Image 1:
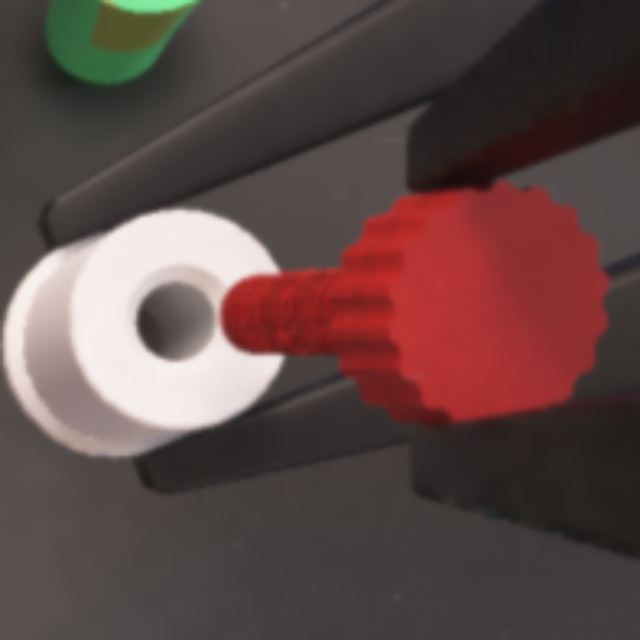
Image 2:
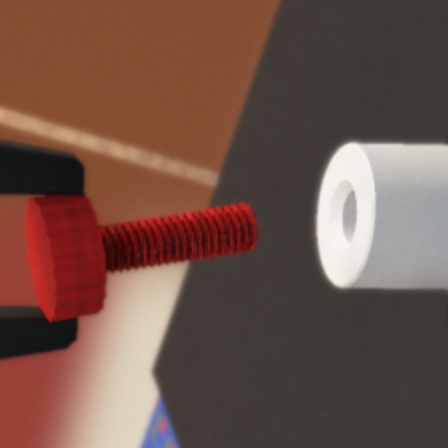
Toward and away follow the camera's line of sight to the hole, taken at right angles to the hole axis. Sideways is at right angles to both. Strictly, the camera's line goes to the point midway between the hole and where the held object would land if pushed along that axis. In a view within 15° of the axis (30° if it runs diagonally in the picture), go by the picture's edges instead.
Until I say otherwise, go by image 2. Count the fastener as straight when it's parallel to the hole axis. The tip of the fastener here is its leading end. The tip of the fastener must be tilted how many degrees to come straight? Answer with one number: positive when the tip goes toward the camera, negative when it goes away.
+9°
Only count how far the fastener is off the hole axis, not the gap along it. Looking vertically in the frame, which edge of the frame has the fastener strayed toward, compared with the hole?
The bottom edge
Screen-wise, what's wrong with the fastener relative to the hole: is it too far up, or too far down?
It's too far down on the screen.
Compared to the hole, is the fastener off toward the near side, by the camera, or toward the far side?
Toward the near side, 1.1 mm.
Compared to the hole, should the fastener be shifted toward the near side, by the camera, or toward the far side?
Toward the far side, 1.1 mm.
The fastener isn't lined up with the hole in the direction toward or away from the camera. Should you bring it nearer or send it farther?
Farther
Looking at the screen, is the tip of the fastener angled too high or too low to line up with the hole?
Too high
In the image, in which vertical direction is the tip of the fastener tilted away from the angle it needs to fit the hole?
Up
